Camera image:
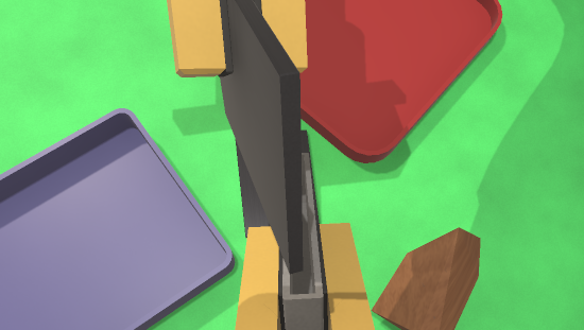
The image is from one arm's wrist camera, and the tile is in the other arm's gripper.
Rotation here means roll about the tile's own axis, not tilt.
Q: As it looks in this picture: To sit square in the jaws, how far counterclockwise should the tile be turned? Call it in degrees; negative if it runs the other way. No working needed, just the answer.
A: -2.0
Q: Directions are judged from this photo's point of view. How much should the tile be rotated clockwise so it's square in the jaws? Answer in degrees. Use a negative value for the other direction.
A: 2.0
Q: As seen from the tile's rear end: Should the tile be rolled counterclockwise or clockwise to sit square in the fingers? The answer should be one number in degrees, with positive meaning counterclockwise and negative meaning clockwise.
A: -2.0
